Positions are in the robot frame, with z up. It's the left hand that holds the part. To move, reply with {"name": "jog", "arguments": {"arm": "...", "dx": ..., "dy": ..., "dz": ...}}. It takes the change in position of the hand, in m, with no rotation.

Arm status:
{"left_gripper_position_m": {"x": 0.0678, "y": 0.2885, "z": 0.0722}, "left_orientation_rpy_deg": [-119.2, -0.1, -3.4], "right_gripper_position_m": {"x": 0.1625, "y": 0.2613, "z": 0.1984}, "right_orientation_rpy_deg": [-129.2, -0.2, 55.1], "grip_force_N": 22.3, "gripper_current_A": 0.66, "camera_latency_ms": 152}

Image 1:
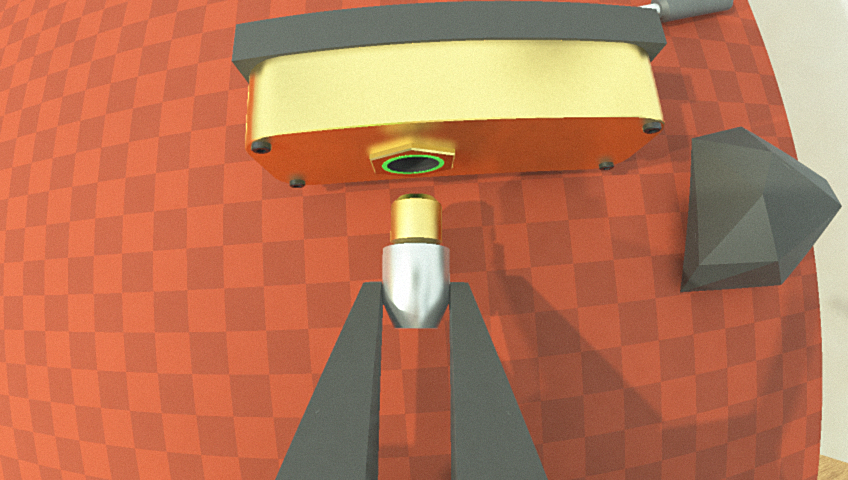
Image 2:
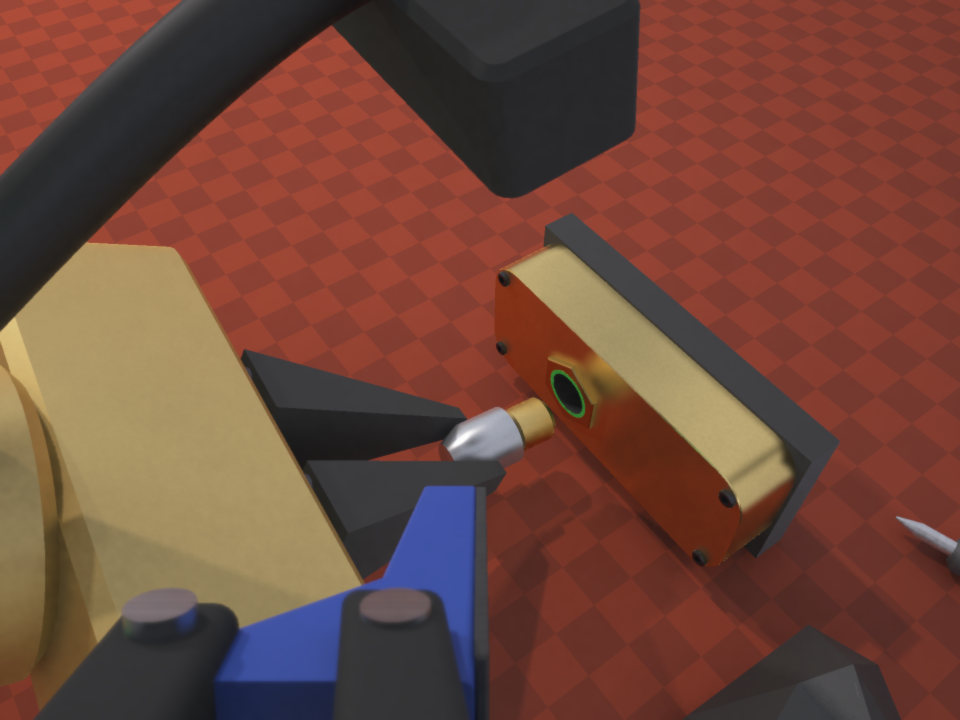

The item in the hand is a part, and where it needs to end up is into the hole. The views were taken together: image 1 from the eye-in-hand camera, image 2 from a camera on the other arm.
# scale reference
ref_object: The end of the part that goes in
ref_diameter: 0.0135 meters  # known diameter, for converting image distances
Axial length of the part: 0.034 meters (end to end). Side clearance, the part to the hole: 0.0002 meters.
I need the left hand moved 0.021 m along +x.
{"name": "jog", "arguments": {"arm": "left", "dx": 0.0210, "dy": 0.0000, "dz": 0.0000}}
